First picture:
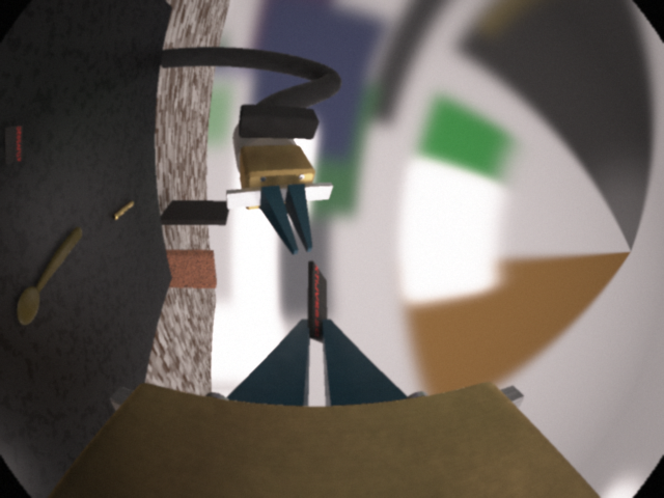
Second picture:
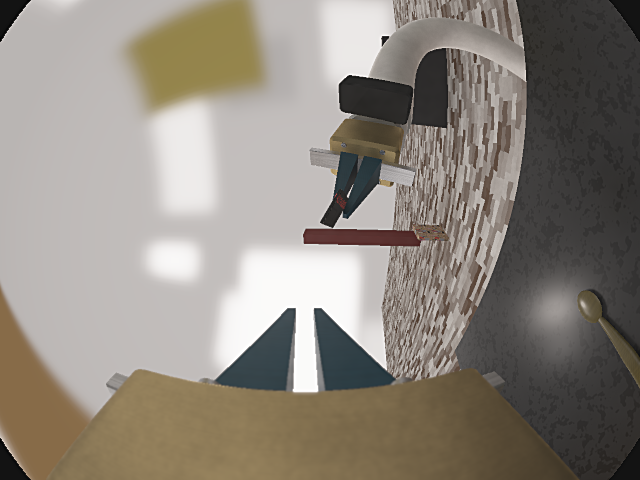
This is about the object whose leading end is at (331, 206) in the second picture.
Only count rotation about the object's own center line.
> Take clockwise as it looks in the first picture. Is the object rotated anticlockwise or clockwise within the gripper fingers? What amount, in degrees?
15.9 deg anticlockwise
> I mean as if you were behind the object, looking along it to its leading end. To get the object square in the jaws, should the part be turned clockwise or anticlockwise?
clockwise
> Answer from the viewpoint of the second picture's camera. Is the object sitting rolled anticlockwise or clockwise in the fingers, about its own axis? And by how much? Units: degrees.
15.9 deg clockwise
